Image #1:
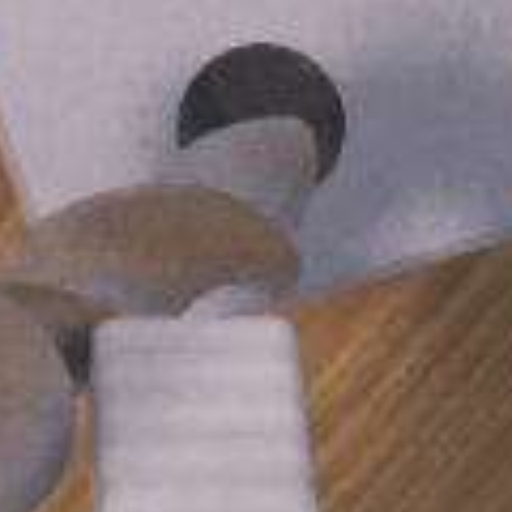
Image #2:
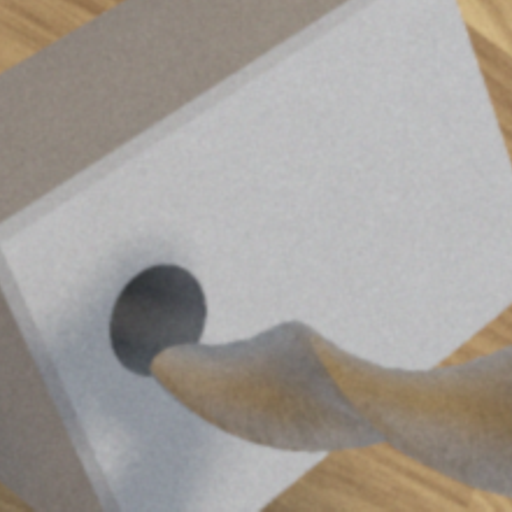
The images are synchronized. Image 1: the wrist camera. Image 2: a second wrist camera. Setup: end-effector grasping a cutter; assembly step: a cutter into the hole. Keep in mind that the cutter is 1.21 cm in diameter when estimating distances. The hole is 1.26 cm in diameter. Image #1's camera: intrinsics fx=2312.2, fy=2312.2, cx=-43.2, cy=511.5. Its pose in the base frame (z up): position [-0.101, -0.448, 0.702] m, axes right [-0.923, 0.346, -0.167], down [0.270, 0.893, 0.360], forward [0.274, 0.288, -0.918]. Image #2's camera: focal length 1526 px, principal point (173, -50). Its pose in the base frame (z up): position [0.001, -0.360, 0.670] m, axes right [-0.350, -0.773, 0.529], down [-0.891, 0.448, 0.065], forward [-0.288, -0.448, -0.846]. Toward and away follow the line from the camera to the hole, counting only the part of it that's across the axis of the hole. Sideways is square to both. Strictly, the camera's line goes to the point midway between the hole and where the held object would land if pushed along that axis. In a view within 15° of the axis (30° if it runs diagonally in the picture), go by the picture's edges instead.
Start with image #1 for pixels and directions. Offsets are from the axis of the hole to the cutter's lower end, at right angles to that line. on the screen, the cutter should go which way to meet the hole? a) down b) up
b

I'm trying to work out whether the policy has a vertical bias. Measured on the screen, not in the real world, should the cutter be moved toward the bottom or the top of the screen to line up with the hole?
Top

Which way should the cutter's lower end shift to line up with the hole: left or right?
Left

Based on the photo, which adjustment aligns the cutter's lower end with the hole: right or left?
Left

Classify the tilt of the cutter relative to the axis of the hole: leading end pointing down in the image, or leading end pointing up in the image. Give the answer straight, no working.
Down

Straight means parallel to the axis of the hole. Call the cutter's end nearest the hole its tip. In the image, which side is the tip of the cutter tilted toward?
Right

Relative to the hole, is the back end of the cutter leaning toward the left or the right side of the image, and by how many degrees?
Toward the left side, 11 degrees

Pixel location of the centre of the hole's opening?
(260, 127)

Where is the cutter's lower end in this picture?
(270, 199)

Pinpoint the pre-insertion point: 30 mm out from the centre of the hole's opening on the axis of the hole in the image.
(237, 226)

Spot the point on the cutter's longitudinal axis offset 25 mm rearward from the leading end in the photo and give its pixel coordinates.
(174, 262)

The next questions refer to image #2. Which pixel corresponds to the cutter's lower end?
(198, 370)

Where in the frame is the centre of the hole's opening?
(159, 320)

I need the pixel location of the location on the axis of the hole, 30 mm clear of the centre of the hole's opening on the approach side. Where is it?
(326, 407)

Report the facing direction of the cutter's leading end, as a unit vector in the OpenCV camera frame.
[-0.57, 0.14, 0.81]

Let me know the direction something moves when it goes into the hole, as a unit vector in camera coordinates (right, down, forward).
[-0.53, -0.07, 0.85]

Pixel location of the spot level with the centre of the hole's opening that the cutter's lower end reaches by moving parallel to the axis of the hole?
(139, 338)

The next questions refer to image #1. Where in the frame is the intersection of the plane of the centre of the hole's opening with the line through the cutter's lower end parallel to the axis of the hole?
(277, 161)

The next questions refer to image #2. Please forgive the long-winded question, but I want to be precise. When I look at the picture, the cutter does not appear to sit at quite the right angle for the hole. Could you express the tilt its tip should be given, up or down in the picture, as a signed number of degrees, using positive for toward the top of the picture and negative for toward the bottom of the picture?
+11°

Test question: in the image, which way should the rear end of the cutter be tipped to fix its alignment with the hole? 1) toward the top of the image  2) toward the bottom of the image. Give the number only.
2
